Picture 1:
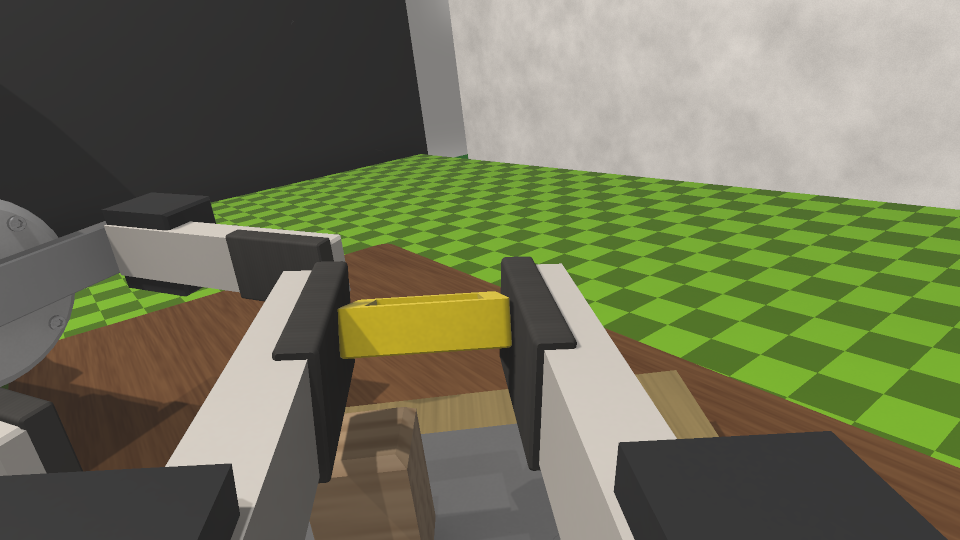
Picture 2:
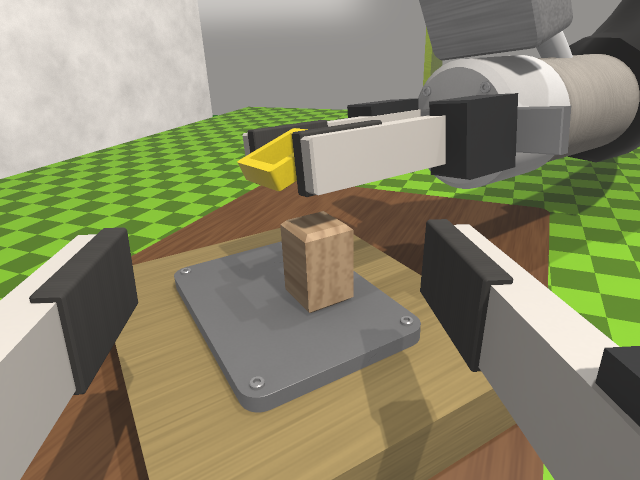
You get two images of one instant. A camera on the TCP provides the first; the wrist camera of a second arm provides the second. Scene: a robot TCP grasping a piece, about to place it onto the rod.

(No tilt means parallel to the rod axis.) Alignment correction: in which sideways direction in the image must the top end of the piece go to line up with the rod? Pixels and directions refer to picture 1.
Left
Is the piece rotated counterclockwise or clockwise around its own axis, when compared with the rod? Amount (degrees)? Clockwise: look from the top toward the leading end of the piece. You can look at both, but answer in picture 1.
counterclockwise, 5°
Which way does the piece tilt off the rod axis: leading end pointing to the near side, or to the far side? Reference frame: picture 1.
near side
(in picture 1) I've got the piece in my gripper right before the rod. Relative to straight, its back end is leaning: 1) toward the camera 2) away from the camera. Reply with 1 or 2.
2
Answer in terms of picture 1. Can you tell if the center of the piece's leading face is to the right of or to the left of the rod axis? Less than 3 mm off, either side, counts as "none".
right
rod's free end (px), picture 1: [360, 433]
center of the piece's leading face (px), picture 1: [428, 342]
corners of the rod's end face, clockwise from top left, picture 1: [329, 415], [404, 406], [395, 454], [310, 463]
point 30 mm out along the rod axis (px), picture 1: [328, 289]
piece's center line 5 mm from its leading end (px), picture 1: [426, 315]
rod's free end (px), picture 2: [315, 221]
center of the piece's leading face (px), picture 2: [291, 166]
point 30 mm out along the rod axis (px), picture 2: [312, 139]
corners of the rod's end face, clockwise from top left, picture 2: [287, 219], [323, 211], [345, 224], [307, 234]
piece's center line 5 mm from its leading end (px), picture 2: [286, 155]
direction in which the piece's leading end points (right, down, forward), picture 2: [0.35, 0.80, 0.49]
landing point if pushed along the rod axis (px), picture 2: [293, 209]
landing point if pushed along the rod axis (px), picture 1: [441, 421]
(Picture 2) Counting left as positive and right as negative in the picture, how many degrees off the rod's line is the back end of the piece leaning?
19°
